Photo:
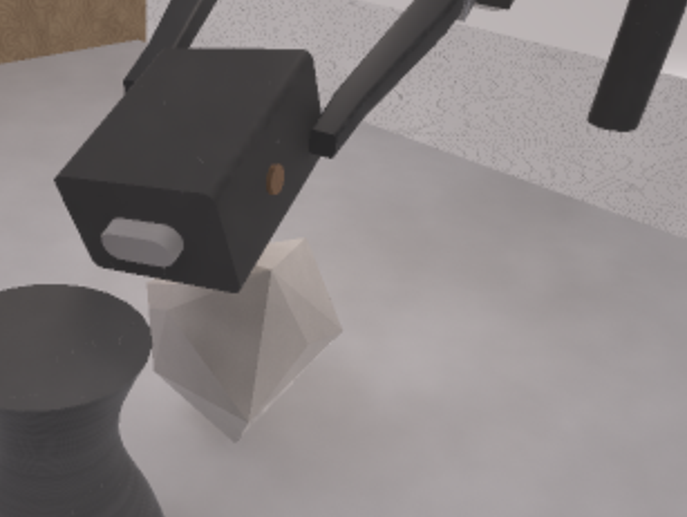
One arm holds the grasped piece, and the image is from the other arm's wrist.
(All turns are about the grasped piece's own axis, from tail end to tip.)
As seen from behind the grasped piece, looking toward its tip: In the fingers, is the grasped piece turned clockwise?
Yes
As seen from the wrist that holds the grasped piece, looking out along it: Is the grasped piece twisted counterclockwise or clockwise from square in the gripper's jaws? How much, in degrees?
Clockwise, 13°
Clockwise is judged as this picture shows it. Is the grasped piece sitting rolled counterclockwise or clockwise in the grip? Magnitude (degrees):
Counterclockwise, 13°
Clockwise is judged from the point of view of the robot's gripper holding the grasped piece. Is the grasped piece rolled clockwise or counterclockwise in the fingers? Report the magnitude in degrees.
Clockwise, 13°
